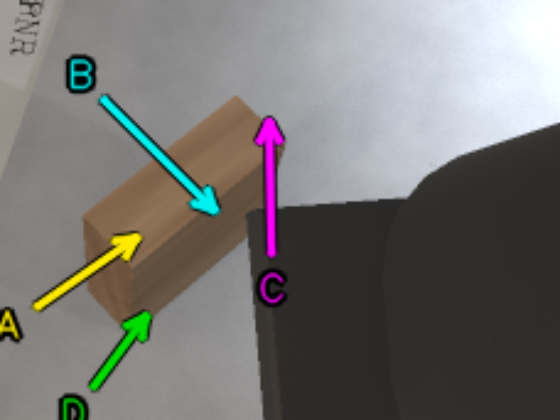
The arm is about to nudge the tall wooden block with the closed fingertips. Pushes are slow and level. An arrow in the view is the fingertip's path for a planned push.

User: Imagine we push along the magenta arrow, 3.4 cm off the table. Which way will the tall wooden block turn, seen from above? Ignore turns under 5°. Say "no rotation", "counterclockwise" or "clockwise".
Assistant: counterclockwise

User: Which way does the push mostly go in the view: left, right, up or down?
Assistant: up

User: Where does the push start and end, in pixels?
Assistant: From [271, 253] to [269, 121]
